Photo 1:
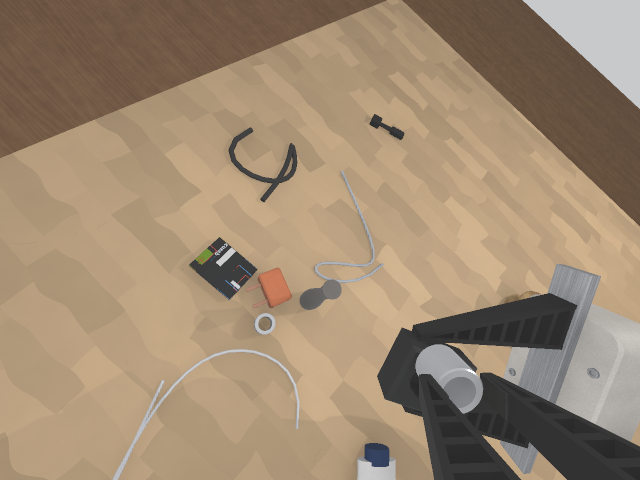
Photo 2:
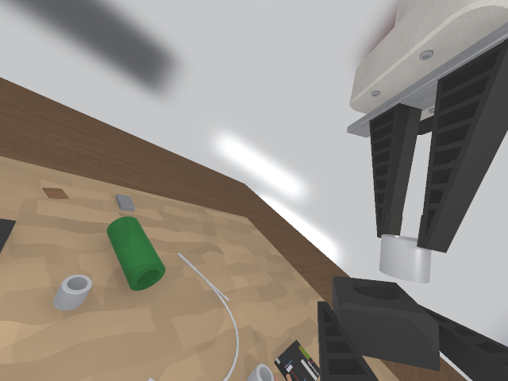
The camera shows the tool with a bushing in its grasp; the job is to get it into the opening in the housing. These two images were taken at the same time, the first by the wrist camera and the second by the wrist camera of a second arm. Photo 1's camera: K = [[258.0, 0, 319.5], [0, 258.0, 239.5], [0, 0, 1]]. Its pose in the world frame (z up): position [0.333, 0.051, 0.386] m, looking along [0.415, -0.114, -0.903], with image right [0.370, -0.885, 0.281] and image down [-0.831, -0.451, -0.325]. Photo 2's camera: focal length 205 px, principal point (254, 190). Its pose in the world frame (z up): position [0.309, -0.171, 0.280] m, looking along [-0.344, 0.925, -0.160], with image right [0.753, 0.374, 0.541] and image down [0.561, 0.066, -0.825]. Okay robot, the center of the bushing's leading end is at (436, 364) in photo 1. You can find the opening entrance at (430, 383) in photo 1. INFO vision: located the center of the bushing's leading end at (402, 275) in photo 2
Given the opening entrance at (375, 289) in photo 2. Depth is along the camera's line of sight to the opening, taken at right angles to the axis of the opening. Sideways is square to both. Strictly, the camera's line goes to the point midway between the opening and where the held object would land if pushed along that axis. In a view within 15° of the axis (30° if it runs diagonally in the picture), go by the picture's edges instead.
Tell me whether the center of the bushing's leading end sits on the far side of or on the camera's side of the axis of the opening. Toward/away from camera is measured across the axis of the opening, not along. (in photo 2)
far side
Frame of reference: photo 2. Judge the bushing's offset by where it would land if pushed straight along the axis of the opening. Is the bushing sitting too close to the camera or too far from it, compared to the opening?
Too far
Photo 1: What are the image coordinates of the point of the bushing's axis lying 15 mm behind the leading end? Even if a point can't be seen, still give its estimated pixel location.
(453, 385)
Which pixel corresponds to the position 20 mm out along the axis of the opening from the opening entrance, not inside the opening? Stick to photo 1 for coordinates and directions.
(449, 416)
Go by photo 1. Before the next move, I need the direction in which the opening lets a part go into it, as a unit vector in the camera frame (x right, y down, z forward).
[-0.02, -0.20, 0.98]
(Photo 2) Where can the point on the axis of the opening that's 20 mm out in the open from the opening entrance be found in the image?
(374, 249)
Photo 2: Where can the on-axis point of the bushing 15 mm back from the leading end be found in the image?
(404, 245)
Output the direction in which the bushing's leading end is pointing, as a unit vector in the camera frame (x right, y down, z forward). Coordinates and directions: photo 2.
[-0.10, 0.99, -0.06]
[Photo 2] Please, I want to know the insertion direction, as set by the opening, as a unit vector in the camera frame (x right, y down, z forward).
[-0.02, 1.00, -0.06]
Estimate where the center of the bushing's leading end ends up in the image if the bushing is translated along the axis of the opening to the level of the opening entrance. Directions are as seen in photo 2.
(403, 288)
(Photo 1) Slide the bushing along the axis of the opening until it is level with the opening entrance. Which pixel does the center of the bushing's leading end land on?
(430, 355)
